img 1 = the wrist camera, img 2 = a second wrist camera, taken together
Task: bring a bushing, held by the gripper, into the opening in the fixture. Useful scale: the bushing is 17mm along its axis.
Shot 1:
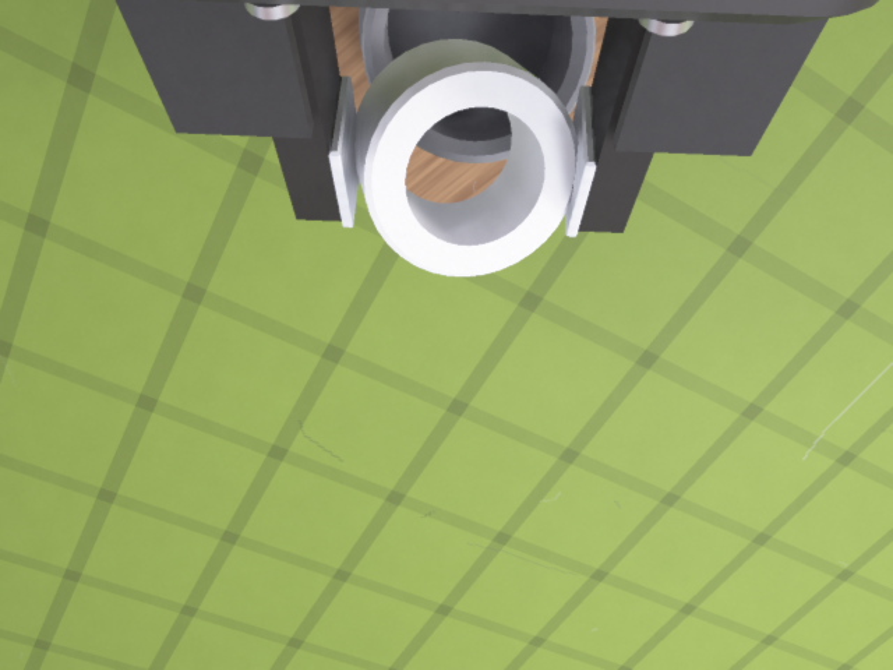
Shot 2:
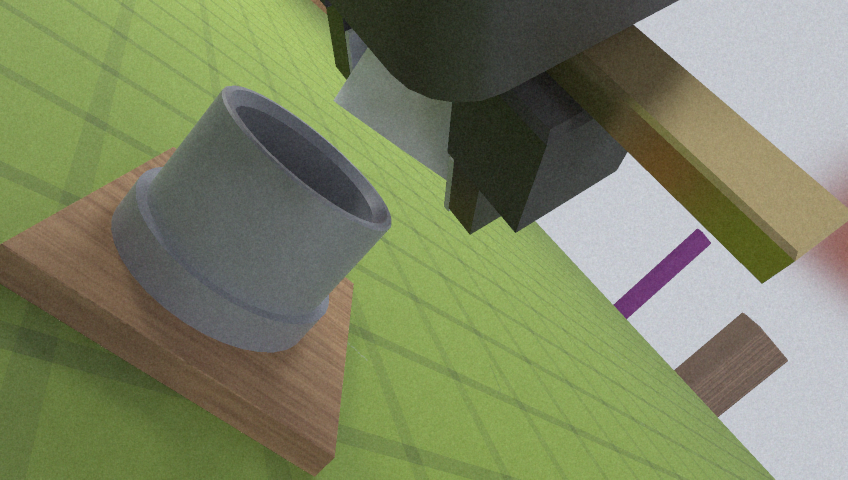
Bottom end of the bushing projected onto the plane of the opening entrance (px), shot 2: (364, 187)

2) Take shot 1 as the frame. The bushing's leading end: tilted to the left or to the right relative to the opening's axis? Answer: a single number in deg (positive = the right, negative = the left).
-10
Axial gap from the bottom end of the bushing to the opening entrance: 10.9 mm
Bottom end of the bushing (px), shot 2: (400, 147)

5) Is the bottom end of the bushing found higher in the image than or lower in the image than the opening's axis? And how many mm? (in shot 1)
12.3 mm lower

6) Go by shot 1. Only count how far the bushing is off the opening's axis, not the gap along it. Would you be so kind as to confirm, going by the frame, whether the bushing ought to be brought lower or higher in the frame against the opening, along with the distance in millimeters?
Higher, 12.3 mm
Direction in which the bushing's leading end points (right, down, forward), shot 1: [-0.21, -0.53, 0.82]
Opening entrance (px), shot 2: (314, 156)
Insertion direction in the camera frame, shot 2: [-0.67, 0.71, 0.23]
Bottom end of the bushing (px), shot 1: (450, 143)
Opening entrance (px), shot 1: (479, 49)
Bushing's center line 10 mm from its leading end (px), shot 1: (465, 163)

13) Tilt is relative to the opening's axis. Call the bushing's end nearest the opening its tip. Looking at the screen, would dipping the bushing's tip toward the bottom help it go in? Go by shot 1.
Yes

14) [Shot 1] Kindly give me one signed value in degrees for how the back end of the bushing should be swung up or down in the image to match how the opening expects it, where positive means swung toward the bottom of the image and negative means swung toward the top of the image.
-2°
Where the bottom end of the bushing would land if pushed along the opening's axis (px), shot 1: (447, 125)
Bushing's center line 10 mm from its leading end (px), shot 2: (429, 104)

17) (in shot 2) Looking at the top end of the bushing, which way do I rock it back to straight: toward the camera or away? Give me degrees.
Toward the camera, 7°

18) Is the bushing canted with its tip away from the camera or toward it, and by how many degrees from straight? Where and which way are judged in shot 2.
Tip toward the camera, 7°
